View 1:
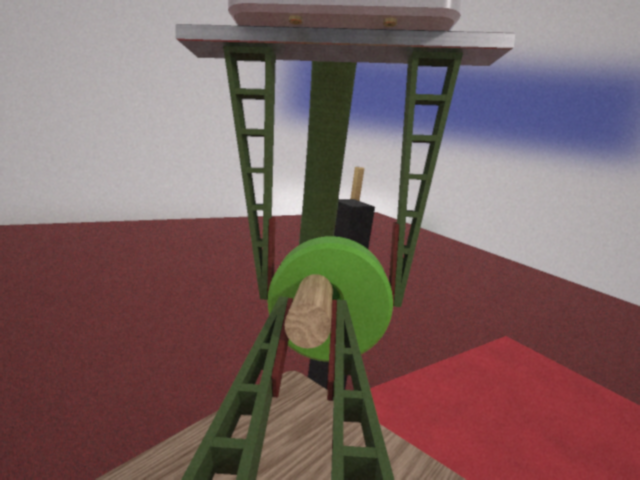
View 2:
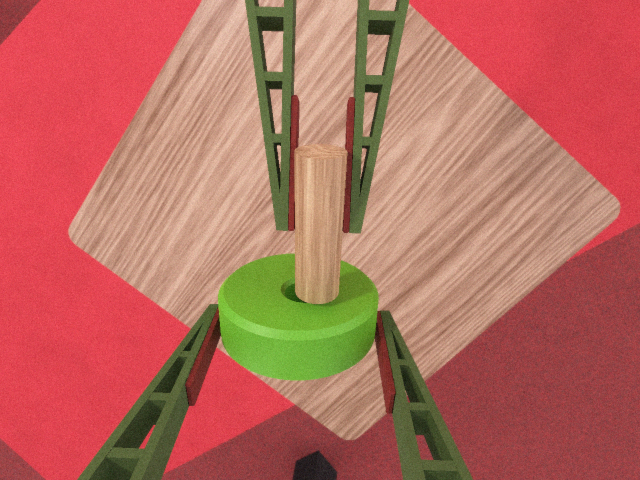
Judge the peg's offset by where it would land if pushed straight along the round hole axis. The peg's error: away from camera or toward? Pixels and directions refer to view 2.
Toward the camera.
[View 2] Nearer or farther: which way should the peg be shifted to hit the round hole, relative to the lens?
Farther
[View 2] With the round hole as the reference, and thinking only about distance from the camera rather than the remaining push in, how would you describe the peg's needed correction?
Further from the camera
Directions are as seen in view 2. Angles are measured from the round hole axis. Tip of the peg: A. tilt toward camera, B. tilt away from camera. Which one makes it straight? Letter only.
A
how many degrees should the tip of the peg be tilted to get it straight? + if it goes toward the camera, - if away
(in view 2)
+5°
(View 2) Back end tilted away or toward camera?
toward
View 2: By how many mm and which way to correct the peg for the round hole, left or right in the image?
3 mm left
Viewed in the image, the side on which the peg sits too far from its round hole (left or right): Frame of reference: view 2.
Right
